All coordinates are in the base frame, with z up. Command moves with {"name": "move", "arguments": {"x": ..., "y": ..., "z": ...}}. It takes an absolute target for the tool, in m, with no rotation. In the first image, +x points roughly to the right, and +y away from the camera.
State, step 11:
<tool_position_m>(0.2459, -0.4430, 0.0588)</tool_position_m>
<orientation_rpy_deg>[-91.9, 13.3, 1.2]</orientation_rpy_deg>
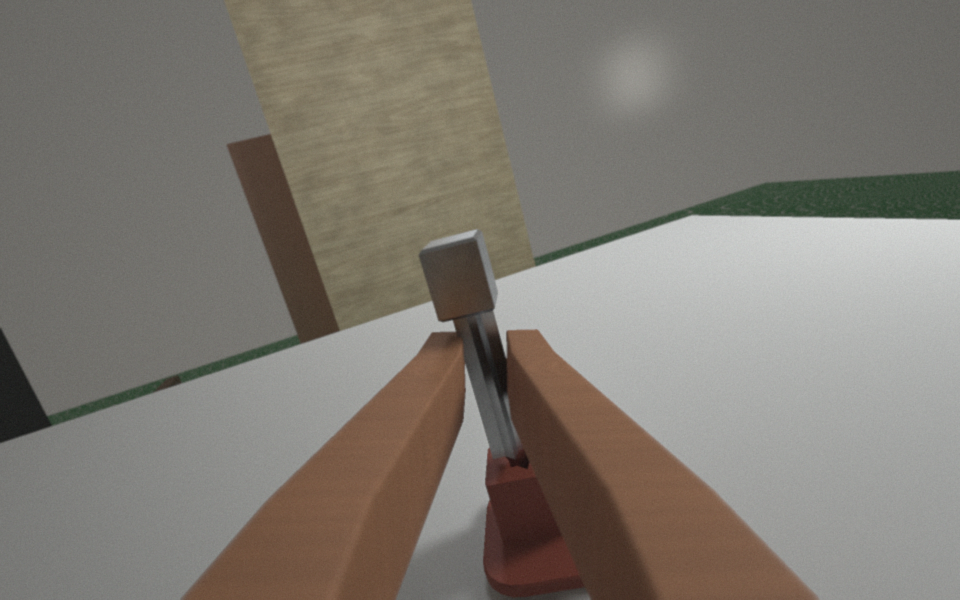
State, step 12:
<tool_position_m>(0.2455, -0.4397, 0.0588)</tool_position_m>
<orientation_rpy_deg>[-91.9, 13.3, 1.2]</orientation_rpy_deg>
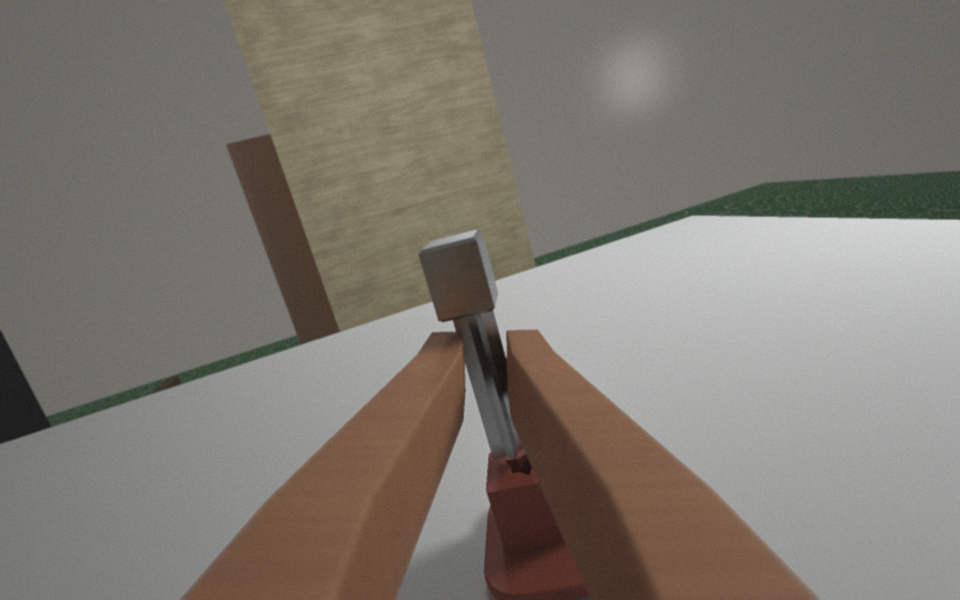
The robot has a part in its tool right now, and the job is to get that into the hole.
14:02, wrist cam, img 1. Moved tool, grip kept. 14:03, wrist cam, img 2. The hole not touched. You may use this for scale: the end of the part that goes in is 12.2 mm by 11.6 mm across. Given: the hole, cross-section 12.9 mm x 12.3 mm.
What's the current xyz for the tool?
(0.2455, -0.4397, 0.0588)
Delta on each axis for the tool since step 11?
(-0.0004, 0.0033, 0.0000)
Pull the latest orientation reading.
[-91.9, 13.3, 1.2]
